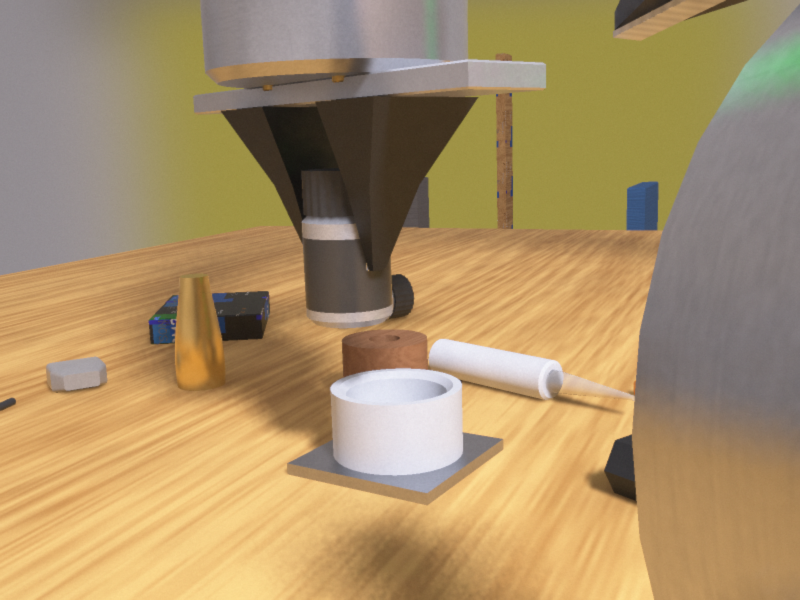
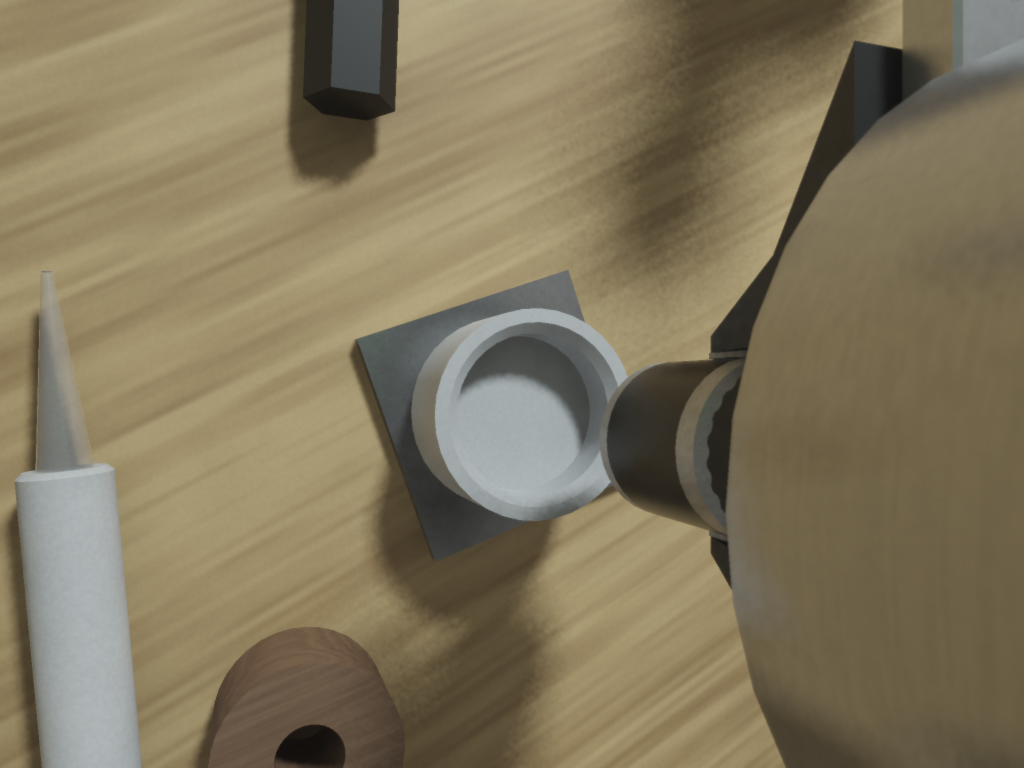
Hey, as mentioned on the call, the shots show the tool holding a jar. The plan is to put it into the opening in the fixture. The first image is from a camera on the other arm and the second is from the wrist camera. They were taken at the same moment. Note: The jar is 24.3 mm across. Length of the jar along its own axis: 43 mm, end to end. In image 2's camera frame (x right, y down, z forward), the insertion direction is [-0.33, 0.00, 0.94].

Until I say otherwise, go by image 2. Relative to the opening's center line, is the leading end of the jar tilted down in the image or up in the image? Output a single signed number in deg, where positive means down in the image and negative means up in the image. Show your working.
Leading end at [662, 437]
10 mm back along its center line: [695, 441]
If it were straight, that would be at [695, 441]
The difference has a component of 0.1 px up in the image
At about 6.66 px/mm, that's 0.1 / 6.66 = 0.0 mm
Its tail end leans asin(0.0 / 10) = 0° that way
=> 0
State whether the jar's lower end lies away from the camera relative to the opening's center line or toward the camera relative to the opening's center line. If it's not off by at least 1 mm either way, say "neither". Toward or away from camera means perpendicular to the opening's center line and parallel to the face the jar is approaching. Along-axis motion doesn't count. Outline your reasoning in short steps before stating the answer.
Image 2: leading end at [662, 437], opening at [538, 414]
Image 1: leading end at [350, 320], opening at [396, 385]
Let g be the gap along the axis, d the offset away from image 2's camera, and s the offset downward in image 2
s ≈ 1.7 mm
In image 2 it looks 20.3 mm out along the axis: 0.36 g + 0.93 d - 0.02 s = 20.3
In image 1 it looks 18.9 mm out along the axis: 0.96 g - 0.15 d + 0.23 s = 18.9
Solving: g = 21.4 mm, d = 13.6 mm
=> away
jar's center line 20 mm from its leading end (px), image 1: [346, 250]
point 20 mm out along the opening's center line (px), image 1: [393, 319]
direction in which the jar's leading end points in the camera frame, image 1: [0.03, 0.98, 0.18]
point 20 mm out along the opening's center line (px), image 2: [583, 418]
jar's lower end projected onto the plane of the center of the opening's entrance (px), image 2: [605, 431]
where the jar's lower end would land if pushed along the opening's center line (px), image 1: [353, 392]
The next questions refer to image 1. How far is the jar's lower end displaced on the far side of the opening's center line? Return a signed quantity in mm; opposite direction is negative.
-5.4
